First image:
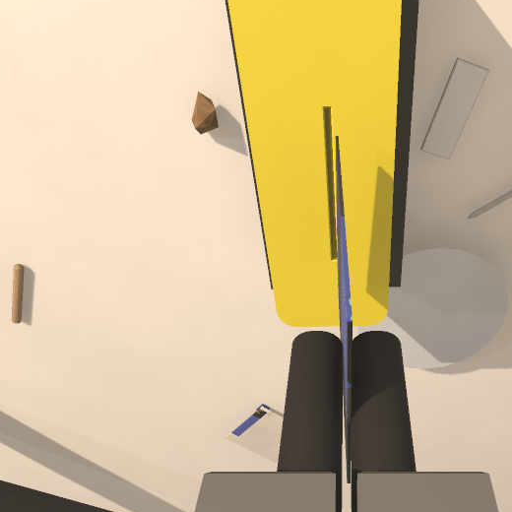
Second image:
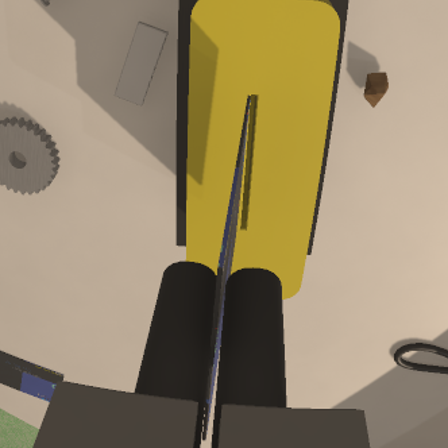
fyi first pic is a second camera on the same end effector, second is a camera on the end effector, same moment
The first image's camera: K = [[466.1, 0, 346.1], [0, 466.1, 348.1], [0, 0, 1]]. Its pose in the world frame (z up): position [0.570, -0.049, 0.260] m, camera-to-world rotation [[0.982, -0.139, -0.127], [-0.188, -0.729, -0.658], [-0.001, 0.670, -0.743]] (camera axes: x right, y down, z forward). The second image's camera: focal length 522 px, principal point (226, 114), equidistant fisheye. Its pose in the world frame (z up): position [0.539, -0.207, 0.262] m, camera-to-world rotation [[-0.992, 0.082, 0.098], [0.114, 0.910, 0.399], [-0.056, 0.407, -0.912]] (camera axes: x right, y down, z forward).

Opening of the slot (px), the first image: (331, 192)
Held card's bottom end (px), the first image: (337, 217)
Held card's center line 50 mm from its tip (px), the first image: (343, 309)
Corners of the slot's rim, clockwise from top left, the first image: (323, 108), (330, 108), (337, 259), (331, 260)
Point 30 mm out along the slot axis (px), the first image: (328, 234)
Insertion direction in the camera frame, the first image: [0.00, -0.67, 0.74]
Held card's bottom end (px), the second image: (241, 171)
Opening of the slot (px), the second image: (248, 167)
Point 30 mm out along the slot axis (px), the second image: (246, 215)
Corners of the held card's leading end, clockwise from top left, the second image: (247, 99), (250, 99), (236, 233), (233, 233)
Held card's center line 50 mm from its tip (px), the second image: (227, 262)
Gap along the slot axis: 0.0103 m
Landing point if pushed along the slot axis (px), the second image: (242, 156)
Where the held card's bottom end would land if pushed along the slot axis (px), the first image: (338, 203)
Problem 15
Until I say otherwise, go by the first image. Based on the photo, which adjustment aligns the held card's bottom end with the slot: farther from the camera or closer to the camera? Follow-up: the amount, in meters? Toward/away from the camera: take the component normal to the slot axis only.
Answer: Closer, 0.0040 m
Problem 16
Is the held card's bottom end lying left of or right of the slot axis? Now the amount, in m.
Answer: Right, 0.0027 m
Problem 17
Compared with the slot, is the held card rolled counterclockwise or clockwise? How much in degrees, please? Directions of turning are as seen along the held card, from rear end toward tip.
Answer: Clockwise, 1°
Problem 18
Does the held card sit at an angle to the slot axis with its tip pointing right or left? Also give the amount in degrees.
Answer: Left, 3°
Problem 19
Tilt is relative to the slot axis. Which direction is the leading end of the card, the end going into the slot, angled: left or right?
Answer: left
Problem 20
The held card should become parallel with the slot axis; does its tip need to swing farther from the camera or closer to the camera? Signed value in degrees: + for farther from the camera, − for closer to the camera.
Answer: +2
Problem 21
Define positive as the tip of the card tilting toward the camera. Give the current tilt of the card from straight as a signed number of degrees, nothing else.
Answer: 2
